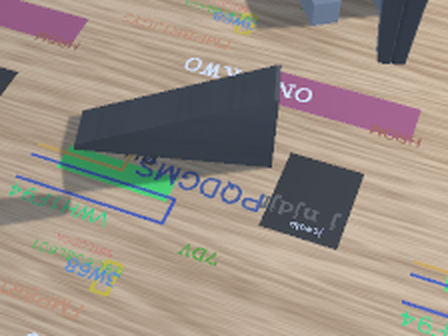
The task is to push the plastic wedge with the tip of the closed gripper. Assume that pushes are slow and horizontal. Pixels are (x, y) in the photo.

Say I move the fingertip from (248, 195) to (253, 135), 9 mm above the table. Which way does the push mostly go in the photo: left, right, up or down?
up

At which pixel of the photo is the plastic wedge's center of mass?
(204, 121)

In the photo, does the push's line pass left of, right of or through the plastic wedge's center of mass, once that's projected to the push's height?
Right of it

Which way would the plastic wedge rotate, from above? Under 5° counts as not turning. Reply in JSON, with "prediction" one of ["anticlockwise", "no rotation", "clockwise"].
{"prediction": "anticlockwise"}
